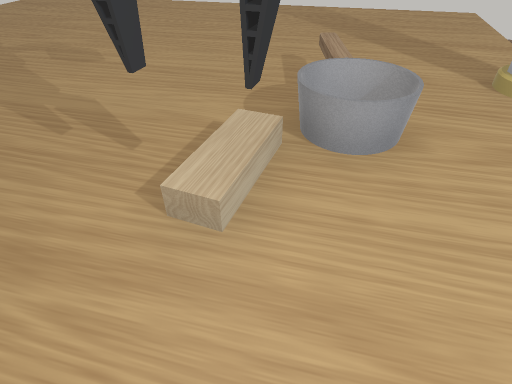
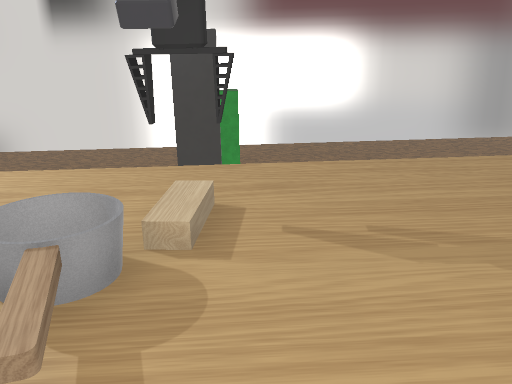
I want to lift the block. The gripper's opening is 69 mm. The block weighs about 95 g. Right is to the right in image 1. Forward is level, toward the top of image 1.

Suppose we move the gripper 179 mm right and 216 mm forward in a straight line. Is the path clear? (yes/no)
yes
